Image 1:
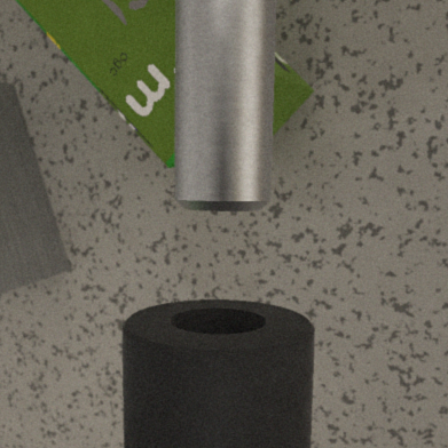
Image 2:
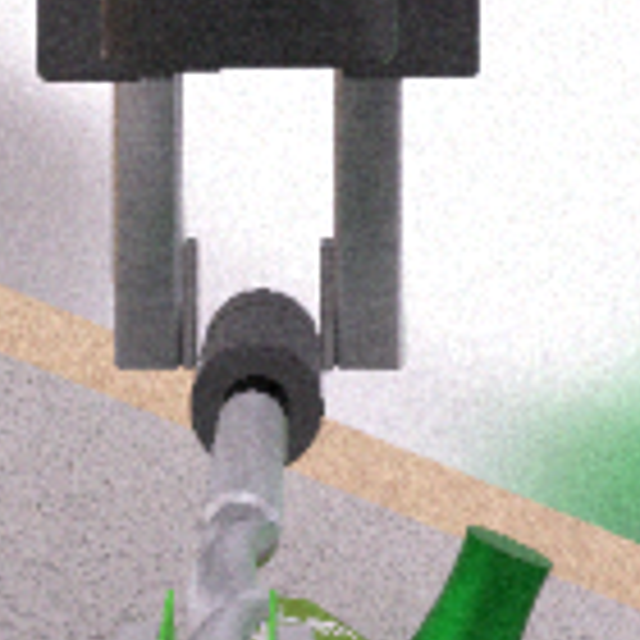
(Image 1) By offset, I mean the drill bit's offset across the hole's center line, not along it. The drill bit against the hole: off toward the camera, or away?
toward the camera
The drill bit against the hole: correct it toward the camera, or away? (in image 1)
away
